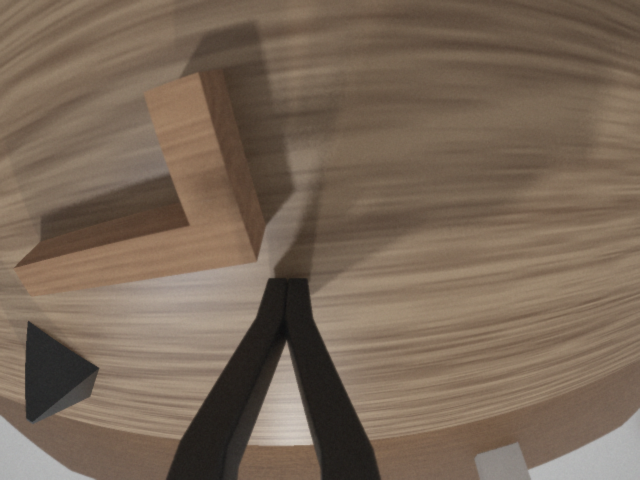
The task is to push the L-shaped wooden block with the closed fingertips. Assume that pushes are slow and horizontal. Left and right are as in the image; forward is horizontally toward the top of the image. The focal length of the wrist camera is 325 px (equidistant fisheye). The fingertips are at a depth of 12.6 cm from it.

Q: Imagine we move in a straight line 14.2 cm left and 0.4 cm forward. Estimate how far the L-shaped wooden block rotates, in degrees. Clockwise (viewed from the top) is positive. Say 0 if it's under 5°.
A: 0

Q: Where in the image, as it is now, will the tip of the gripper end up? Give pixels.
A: (27, 276)
